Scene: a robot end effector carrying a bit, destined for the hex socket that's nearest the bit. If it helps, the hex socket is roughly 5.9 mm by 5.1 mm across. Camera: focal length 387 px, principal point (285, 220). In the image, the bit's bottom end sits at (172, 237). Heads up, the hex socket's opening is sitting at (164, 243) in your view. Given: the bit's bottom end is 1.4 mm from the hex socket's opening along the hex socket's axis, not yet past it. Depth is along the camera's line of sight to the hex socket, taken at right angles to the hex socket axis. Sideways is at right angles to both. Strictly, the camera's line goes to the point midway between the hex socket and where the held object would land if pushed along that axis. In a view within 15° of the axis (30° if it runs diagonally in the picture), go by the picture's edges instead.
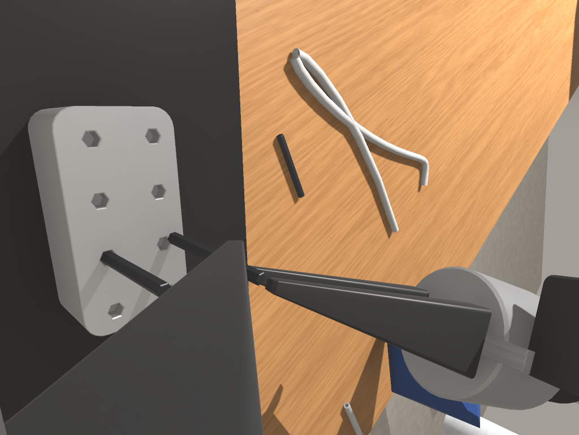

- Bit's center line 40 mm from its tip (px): (245, 271)
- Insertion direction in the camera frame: [-0.71, -0.17, 0.68]
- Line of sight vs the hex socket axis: 32°
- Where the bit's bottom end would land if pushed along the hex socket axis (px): (170, 236)
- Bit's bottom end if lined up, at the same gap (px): (166, 244)
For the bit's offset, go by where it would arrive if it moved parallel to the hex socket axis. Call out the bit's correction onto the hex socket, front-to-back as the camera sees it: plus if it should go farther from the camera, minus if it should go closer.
-1.2 mm
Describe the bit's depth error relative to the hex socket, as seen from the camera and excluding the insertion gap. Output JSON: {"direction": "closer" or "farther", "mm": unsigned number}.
{"direction": "farther", "mm": 1.2}
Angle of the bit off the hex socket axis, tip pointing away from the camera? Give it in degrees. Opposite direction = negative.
-12
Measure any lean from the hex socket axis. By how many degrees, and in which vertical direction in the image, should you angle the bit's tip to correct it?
3° down
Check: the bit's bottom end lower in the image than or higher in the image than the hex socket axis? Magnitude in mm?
Higher, 3.5 mm
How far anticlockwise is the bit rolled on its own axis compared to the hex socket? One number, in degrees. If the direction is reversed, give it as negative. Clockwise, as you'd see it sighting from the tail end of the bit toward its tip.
0
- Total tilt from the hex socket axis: 12°
